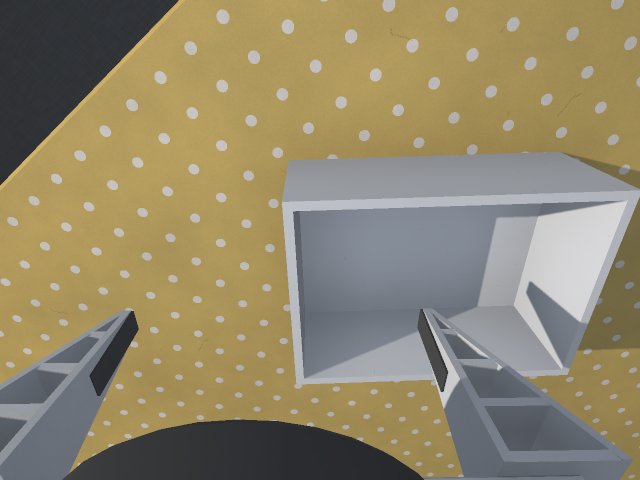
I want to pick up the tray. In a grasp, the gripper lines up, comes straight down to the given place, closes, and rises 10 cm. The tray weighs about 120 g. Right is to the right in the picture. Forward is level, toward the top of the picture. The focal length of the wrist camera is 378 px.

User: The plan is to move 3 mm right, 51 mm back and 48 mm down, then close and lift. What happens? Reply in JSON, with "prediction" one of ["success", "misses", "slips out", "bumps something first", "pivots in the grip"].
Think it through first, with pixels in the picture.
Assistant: Open fingertips: (207, 335) and (386, 334)
Their height above the table: 47 mm
Way in: clear.
The fingers overlap it by 7 mm from their tips.
Width at the pads: 3 mm
Once gripped, the pads press on it head-on.
Weight: about 120 g
Center of mass: (424, 260), 70 mm horizontally from the middle of where it's gripped
The pads can hold that.
Answer: {"prediction": "success"}
